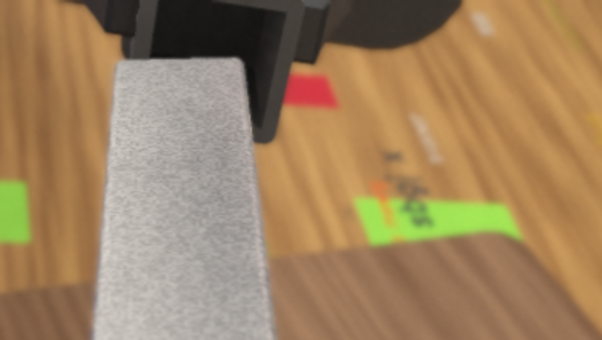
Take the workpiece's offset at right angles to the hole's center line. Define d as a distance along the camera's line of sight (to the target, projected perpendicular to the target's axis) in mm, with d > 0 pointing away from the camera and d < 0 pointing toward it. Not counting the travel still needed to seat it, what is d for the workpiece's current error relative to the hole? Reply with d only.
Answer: 2

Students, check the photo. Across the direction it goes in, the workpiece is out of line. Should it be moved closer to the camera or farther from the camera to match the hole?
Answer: Closer

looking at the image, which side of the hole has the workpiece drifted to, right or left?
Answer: left

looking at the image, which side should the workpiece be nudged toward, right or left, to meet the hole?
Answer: right

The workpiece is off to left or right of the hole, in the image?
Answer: Left

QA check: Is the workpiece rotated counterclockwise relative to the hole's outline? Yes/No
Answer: Yes

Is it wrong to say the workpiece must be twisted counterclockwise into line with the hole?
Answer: Yes
